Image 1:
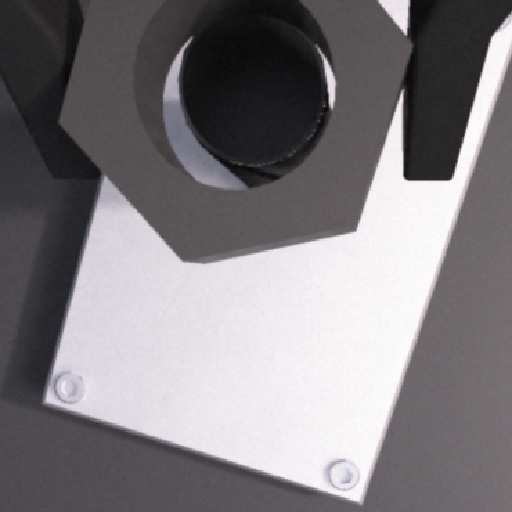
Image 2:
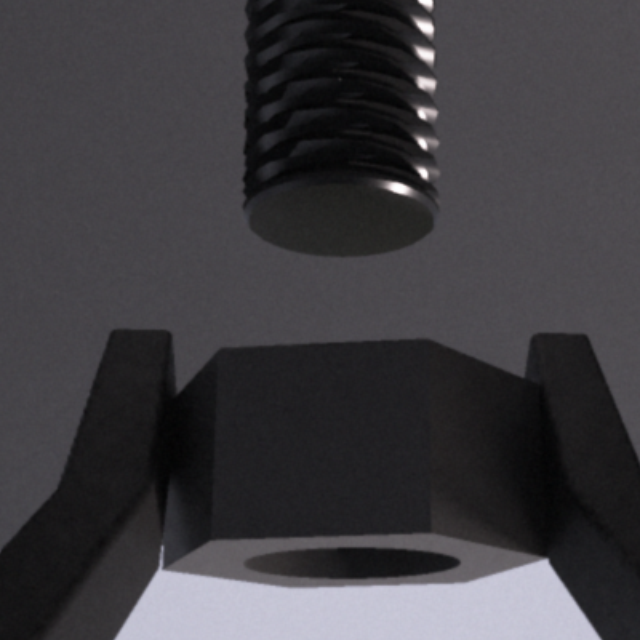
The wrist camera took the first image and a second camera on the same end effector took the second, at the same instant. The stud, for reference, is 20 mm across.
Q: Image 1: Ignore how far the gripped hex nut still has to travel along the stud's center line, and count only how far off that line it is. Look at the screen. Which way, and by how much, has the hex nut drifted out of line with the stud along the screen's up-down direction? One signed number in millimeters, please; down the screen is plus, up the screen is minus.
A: +5.0 mm
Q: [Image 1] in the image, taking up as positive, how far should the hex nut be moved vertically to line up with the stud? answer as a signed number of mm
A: +5.0 mm
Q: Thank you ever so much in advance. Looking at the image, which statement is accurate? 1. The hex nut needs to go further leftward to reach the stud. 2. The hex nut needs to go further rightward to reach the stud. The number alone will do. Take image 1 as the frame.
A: 1
